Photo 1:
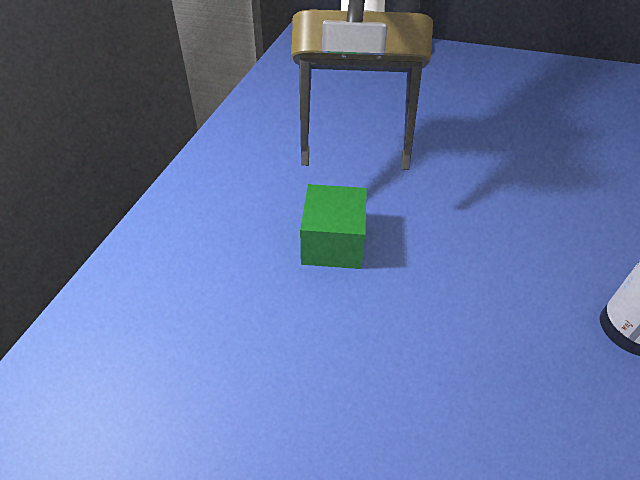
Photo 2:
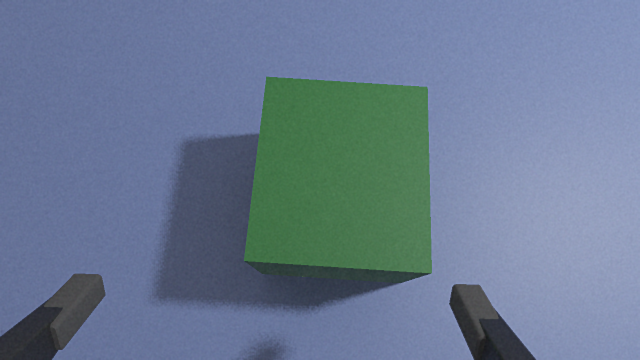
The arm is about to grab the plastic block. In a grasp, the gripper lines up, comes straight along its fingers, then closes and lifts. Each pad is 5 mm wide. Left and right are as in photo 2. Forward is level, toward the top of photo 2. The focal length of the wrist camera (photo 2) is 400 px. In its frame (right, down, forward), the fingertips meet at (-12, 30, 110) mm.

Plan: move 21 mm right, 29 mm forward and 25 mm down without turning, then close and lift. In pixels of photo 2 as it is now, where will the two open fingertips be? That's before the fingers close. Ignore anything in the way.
(212, 205) and (477, 213)

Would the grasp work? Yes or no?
Yes

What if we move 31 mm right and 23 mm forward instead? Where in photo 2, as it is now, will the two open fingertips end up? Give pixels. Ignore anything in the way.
(223, 202) and (546, 211)

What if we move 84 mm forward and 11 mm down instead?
(158, 49) and (416, 57)

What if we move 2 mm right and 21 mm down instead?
(142, 288) and (435, 296)
